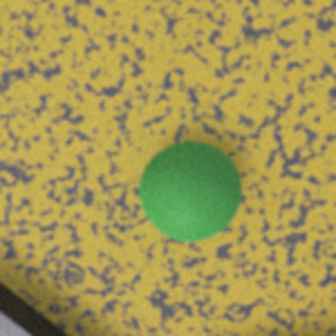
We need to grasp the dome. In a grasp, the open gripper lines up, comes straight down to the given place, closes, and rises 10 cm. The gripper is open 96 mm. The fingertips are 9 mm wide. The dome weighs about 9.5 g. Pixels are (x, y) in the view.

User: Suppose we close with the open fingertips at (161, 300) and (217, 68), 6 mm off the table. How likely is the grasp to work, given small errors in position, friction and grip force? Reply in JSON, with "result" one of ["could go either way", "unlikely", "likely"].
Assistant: {"result": "likely"}
